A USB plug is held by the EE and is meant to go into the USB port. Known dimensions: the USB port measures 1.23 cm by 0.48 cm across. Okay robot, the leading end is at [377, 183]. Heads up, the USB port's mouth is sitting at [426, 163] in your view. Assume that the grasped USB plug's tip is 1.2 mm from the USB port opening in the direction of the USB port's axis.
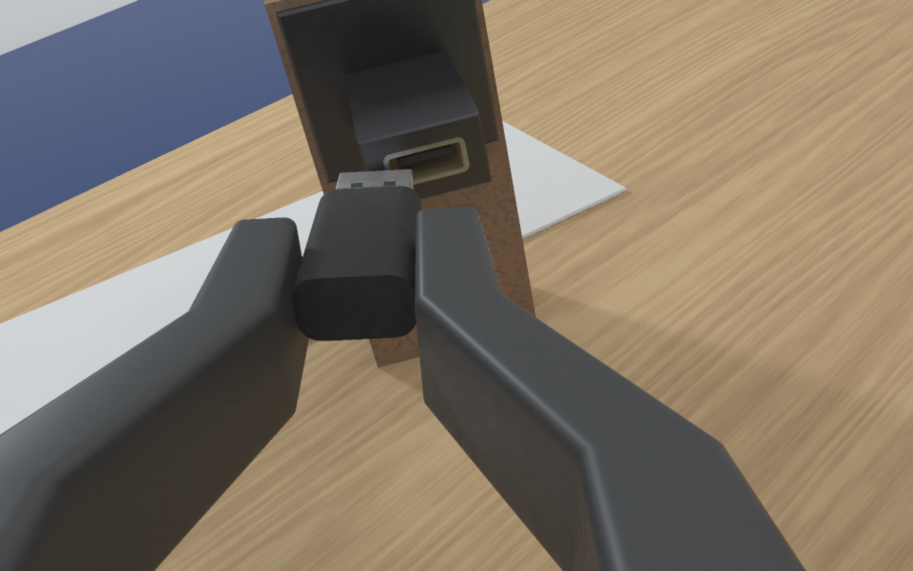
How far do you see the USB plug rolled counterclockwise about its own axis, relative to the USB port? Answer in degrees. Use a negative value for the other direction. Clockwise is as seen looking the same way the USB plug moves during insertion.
-8

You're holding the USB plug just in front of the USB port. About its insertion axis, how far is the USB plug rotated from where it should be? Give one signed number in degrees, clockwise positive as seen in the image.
+8°

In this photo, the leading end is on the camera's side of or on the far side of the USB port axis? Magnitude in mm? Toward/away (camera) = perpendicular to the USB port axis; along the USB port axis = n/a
0.4 mm to the far side

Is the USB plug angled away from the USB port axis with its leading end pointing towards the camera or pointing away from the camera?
away

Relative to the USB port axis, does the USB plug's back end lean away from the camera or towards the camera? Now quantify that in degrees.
4° towards
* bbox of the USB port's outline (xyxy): [388, 141, 464, 184]
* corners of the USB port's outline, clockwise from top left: [388, 159], [459, 141], [464, 166], [394, 184]
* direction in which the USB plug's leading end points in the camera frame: [-0.01, -0.51, 0.86]
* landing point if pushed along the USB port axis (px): [376, 179]
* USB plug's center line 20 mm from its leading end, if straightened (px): [390, 241]
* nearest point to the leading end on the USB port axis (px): [427, 166]
